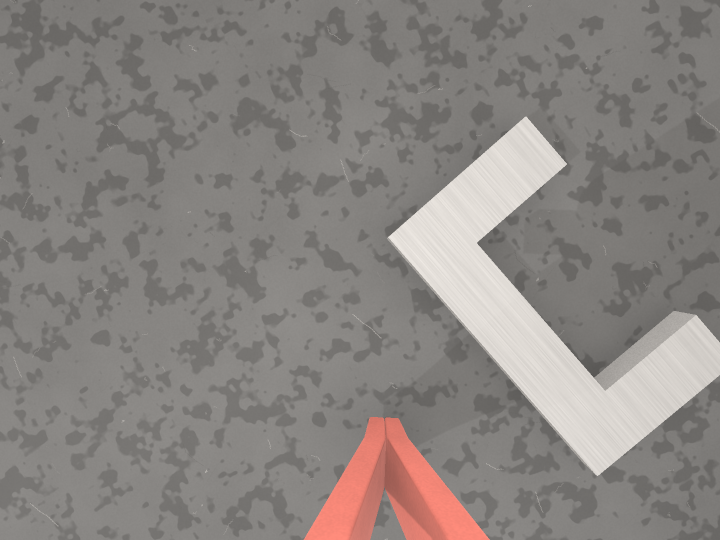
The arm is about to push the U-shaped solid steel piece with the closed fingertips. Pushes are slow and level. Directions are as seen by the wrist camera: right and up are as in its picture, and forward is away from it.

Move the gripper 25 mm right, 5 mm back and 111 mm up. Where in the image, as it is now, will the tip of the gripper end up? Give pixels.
(449, 158)

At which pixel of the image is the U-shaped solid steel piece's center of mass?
(539, 311)

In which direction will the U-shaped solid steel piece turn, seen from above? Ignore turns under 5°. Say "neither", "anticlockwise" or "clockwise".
clockwise
